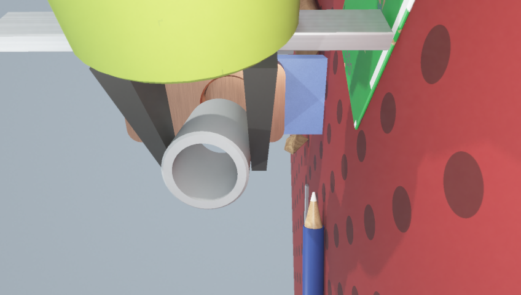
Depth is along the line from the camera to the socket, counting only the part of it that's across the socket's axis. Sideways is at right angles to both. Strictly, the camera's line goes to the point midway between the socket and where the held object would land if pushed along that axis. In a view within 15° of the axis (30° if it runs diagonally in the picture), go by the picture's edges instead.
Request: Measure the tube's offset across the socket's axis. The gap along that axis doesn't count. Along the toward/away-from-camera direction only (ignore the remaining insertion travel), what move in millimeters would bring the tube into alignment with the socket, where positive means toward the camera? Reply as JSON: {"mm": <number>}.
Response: {"mm": 2.6}

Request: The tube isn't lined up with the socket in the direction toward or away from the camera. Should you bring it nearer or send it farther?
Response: Nearer

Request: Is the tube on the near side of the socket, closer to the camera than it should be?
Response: No
